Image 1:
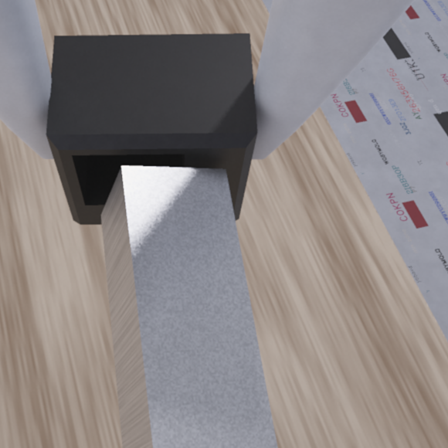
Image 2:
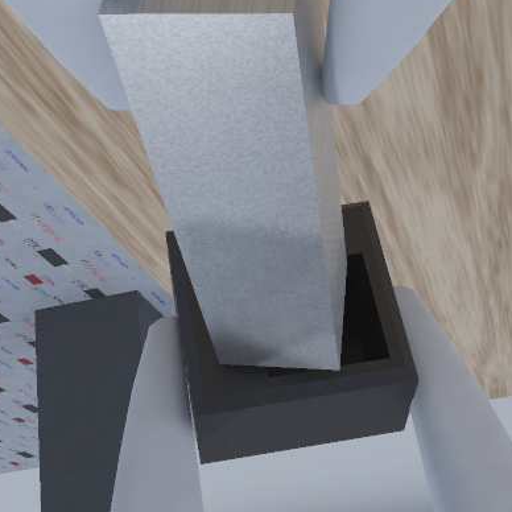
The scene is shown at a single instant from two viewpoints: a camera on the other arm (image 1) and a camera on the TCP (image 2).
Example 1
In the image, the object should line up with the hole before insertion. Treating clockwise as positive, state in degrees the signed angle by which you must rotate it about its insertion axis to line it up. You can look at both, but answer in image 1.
-16°

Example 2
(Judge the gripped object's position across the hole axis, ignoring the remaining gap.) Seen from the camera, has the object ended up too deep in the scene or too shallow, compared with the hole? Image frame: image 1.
Too shallow

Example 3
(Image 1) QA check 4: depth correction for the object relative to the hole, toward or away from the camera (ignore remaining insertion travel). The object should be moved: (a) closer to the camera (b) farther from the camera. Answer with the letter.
b

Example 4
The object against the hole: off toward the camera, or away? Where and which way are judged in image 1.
toward the camera

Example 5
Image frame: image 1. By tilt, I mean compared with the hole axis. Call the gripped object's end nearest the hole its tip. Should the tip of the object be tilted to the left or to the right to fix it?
The tip should be tilted to the right.

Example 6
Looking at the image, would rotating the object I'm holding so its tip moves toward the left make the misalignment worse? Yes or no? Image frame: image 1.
Yes

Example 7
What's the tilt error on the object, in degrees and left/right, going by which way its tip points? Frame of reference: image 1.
7° left

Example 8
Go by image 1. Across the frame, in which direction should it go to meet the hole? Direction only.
left

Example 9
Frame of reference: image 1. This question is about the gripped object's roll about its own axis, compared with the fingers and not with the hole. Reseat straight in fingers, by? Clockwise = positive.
-7°
